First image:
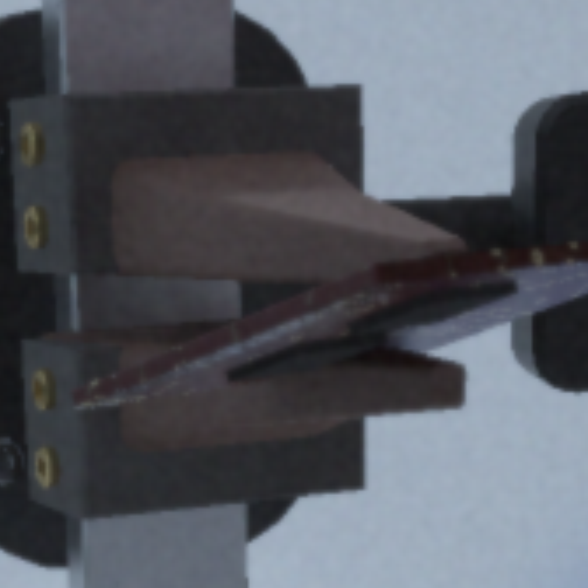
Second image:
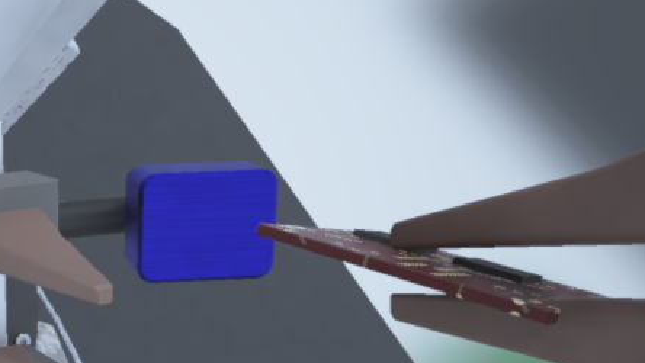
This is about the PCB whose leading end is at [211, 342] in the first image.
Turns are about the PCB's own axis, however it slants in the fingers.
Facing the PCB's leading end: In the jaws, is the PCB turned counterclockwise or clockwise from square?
counterclockwise
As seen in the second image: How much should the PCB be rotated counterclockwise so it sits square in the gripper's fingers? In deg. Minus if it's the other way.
18
